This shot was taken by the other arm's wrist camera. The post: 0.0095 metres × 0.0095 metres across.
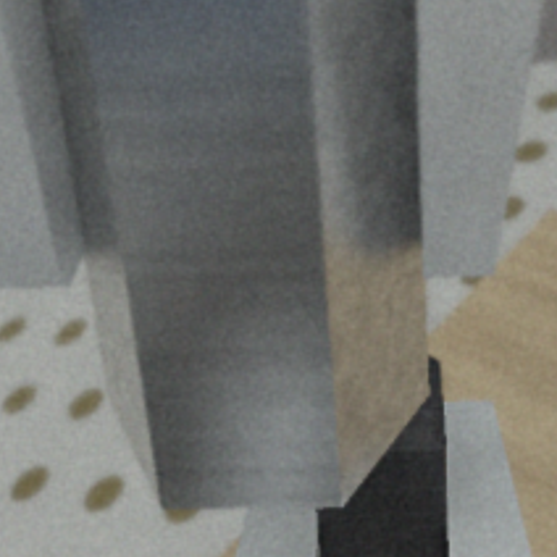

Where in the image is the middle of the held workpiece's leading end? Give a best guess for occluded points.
x=268, y=400

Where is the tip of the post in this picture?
x=377, y=382

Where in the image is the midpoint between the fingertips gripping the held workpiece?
x=254, y=241

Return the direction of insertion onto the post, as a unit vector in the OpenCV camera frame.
[0.03, 0.91, 0.41]

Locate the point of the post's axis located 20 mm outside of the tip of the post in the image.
x=366, y=142

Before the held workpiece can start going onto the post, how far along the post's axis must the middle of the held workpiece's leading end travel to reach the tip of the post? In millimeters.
2 mm

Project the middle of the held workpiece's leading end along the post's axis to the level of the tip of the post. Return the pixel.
x=270, y=423

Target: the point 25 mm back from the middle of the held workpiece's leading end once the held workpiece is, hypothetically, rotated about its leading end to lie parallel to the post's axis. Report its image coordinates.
x=236, y=75

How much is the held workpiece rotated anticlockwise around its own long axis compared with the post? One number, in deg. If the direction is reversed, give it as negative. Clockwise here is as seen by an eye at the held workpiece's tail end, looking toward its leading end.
-0.6

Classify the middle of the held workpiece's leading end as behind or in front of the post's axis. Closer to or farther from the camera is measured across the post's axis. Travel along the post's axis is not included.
In front

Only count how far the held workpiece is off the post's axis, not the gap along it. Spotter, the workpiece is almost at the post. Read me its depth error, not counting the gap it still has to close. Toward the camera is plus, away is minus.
+3 mm

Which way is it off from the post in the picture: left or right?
Left

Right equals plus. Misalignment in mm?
-8 mm

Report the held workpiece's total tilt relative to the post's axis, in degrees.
0.0°
